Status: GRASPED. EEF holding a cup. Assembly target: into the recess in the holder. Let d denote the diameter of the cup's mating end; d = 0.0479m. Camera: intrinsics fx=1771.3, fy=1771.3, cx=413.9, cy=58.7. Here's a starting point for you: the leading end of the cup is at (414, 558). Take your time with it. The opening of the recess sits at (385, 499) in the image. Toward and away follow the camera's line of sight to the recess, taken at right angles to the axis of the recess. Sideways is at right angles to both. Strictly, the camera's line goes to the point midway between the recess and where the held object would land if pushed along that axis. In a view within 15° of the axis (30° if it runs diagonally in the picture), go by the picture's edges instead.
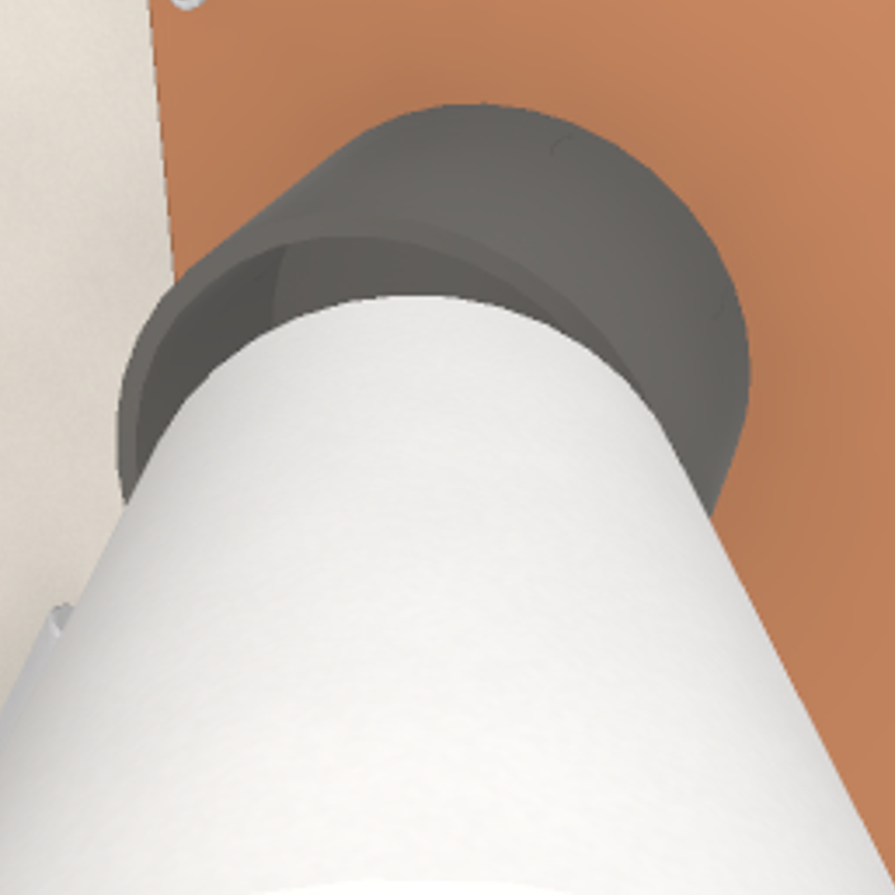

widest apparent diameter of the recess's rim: 563 px
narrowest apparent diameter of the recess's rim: 463 px
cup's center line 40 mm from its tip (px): (414, 888)
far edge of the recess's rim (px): (261, 680)
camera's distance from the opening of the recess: 16.4 cm
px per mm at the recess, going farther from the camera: 9.3
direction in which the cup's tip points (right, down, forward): [0.00, -0.25, 0.97]
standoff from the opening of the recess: 8 mm
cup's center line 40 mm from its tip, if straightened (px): (208, 874)
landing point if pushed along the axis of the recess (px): (444, 512)
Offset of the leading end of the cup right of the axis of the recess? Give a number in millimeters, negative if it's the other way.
5
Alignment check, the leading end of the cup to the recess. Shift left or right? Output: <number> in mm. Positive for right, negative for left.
-5
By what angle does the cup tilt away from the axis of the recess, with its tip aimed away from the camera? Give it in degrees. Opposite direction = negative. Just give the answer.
11
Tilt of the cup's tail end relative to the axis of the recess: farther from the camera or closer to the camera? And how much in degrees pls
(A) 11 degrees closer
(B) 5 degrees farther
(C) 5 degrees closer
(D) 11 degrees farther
A
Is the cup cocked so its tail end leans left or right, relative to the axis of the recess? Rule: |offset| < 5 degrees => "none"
right
